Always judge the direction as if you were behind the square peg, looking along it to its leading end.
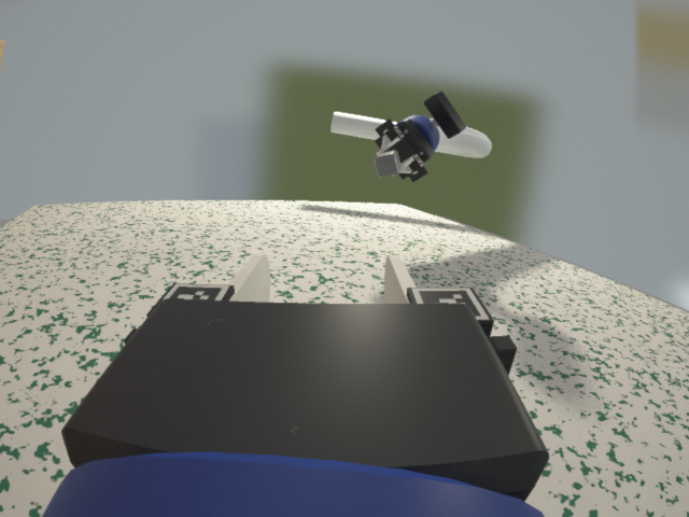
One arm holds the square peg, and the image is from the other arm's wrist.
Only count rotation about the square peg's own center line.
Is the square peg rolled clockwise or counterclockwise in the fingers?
counterclockwise
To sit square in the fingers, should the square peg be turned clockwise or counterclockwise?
clockwise
